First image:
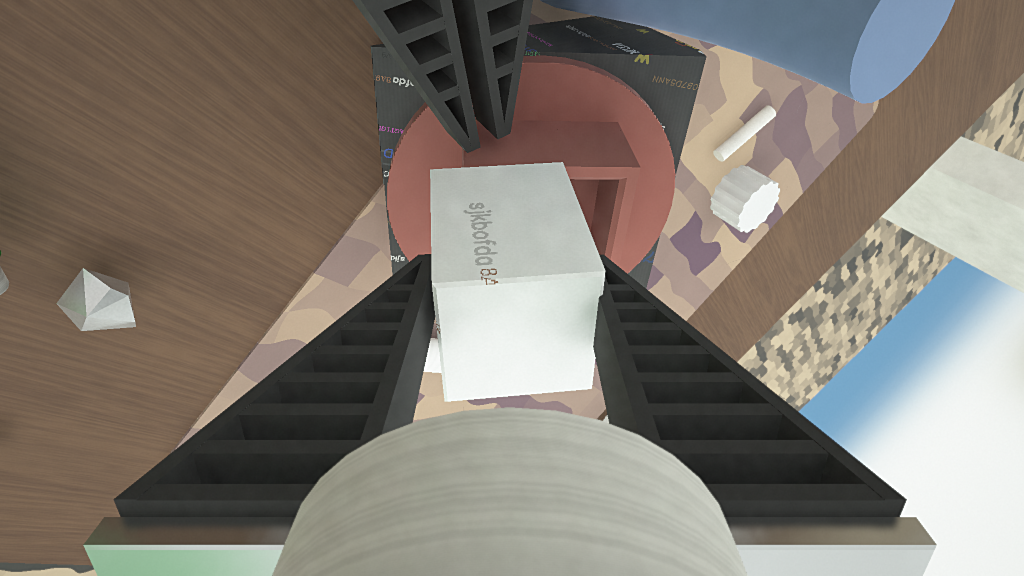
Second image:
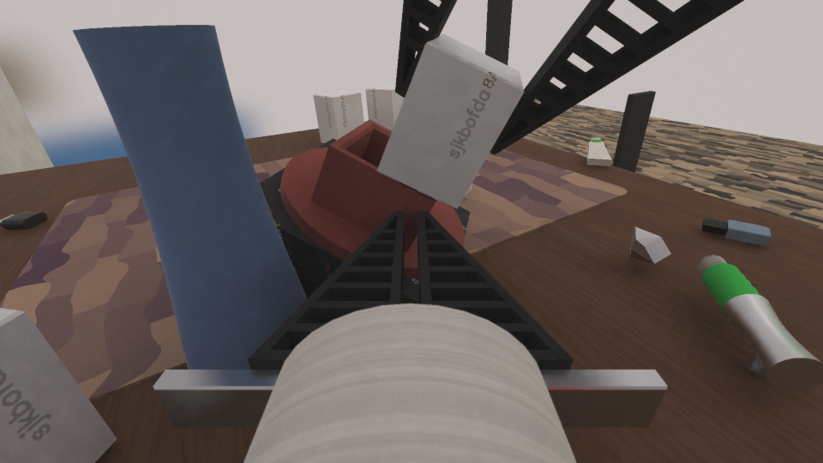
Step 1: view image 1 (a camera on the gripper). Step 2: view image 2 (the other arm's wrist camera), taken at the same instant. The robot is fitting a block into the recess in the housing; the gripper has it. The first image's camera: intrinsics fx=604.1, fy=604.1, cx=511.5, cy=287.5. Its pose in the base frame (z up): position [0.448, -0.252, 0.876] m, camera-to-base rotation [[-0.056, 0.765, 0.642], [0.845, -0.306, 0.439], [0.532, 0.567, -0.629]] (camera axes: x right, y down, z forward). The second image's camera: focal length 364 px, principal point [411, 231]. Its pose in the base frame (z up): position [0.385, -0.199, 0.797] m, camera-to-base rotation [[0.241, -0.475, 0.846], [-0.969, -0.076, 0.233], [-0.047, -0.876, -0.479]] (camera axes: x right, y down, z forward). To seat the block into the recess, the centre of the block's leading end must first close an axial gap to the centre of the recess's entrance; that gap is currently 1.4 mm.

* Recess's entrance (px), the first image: [545, 239]
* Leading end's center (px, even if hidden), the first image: [498, 221]
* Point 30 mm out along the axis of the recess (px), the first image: [557, 294]
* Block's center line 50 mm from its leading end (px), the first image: [515, 317]
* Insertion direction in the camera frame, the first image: [-0.08, -0.64, 0.76]
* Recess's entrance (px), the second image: [398, 155]
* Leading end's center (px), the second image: [424, 174]
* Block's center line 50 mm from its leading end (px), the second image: [468, 81]
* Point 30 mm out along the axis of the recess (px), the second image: [421, 104]
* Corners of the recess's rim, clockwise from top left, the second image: [344, 147], [375, 125], [443, 162], [427, 192]
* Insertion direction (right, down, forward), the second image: [-0.41, 0.74, 0.53]
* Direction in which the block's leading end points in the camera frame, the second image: [-0.37, 0.74, 0.56]
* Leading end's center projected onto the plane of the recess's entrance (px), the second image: [423, 176]
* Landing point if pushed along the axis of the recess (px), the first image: [497, 218]
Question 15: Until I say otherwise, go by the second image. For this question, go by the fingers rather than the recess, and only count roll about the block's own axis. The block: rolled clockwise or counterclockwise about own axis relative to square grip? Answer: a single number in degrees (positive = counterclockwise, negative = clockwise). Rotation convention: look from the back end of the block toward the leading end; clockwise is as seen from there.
0.2
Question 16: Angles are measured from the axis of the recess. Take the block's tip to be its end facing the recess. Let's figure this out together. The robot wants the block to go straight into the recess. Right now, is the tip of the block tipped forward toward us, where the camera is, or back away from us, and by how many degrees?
Back away from us, 1.8 degrees.
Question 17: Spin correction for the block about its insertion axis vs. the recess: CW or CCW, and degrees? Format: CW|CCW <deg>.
CW 3.2
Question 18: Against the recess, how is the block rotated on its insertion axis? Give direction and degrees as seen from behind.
Anticlockwise 3.2°
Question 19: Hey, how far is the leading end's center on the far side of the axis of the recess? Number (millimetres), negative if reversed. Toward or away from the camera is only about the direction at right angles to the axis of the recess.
-10.1
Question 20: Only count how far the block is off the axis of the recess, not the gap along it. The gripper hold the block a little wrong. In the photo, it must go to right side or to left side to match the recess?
Left side
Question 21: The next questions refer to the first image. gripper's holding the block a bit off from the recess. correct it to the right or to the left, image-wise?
to the right
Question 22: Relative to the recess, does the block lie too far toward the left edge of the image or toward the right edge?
It lies too far toward the left edge.
